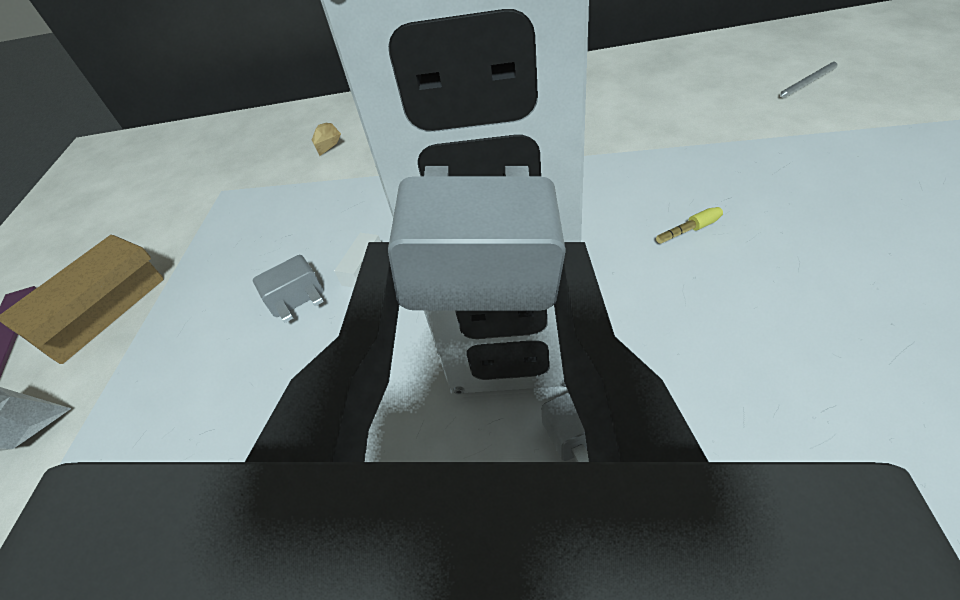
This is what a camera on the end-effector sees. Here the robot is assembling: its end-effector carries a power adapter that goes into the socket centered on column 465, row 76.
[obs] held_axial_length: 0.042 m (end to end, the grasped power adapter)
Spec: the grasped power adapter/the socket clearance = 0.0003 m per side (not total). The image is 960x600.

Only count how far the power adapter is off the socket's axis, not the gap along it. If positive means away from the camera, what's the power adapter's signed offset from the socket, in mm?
+14.5 mm
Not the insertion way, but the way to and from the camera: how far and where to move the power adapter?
14.5 mm closer to the camera
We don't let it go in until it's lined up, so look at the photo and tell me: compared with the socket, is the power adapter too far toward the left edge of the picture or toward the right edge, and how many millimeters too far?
Toward the right edge, 3.5 mm
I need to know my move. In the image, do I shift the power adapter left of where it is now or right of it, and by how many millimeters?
Left of it, 3.5 mm
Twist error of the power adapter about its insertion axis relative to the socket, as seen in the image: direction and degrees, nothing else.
clockwise 8°
